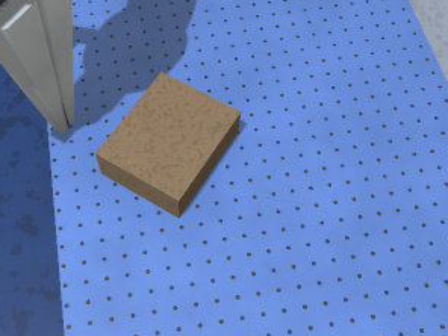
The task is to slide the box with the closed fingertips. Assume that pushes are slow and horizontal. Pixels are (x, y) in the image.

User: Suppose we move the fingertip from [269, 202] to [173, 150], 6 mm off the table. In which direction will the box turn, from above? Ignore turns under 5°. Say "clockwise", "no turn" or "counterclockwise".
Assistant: no turn
